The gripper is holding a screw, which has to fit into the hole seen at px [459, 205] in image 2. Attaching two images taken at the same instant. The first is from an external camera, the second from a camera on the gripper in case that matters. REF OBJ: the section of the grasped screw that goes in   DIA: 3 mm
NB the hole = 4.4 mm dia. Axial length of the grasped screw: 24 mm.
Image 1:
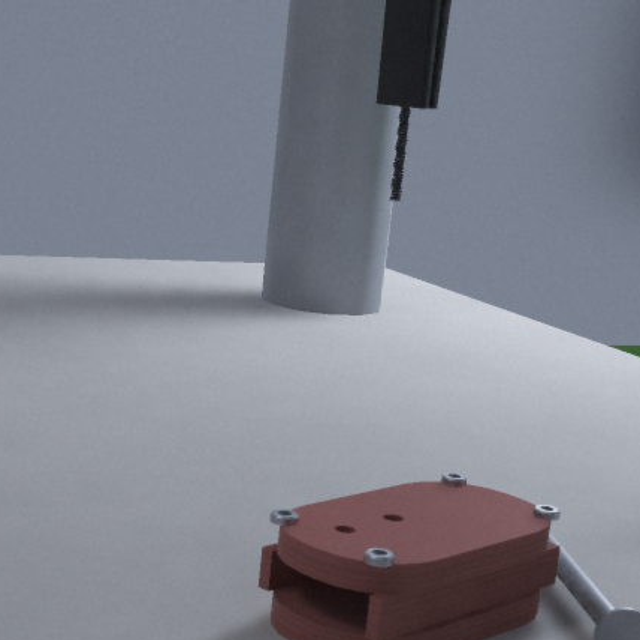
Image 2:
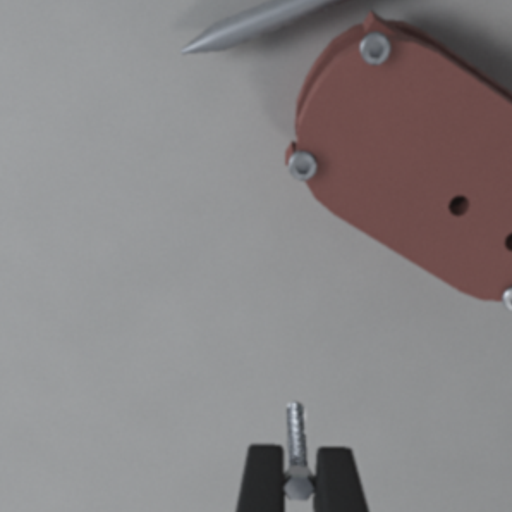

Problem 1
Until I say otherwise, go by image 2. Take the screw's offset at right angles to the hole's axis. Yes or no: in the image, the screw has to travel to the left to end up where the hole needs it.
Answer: No

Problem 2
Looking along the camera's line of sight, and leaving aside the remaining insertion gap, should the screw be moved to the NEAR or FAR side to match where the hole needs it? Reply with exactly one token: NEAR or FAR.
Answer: NEAR
